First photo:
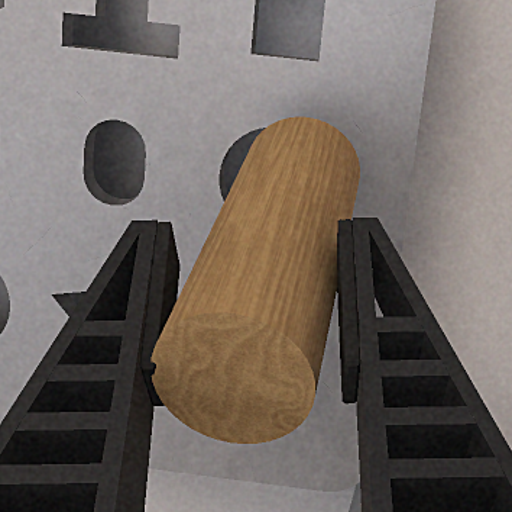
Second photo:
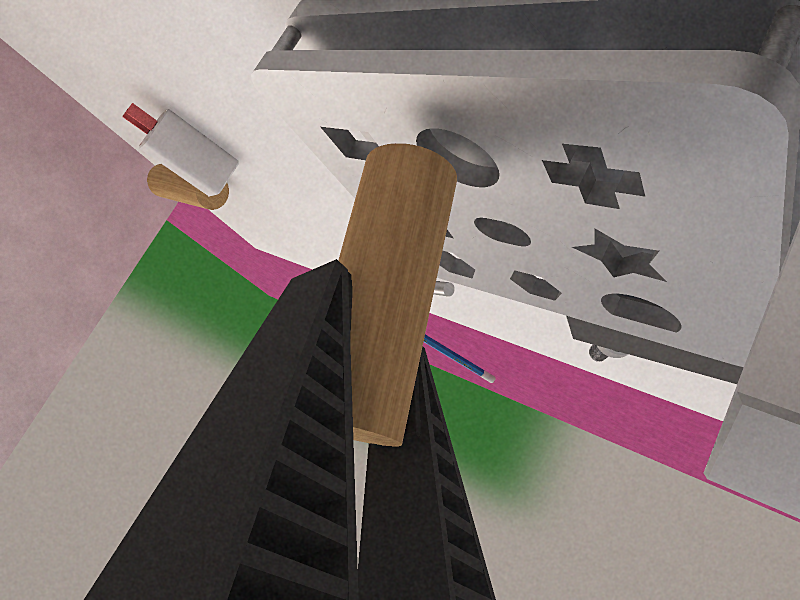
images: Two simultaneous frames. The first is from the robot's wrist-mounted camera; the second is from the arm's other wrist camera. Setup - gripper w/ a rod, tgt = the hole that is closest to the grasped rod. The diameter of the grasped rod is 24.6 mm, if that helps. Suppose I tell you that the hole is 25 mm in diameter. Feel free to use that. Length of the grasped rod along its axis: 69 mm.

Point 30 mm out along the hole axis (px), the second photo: x=406, y=252
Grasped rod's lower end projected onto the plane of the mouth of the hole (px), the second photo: x=429, y=139
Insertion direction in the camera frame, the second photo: [0.46, -0.86, 0.22]
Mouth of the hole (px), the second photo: x=457, y=159
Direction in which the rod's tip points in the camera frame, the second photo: [0.21, -0.92, 0.34]
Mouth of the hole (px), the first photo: x=273, y=181
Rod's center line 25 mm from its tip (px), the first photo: x=283, y=228
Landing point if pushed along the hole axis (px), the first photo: x=306, y=161
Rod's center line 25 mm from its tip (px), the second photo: x=390, y=256
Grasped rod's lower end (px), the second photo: x=411, y=172
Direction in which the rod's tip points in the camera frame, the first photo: [0.14, -0.49, 0.86]
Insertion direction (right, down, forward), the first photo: [0.07, -0.24, 0.97]
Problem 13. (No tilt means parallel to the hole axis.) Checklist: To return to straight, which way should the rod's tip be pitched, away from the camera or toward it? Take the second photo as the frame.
The tip should be pitched 8.9° toward the camera.
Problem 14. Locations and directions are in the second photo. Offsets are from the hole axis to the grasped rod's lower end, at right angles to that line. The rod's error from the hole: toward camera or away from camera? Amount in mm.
Toward camera, 1.7 mm.
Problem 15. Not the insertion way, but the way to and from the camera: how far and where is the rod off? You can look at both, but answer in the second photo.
1.7 mm too close to the camera
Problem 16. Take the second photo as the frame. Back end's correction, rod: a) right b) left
b
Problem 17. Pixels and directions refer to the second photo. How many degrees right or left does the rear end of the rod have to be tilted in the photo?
14.0° left.
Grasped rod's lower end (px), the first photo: x=303, y=169
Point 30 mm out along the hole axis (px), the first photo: x=256, y=211
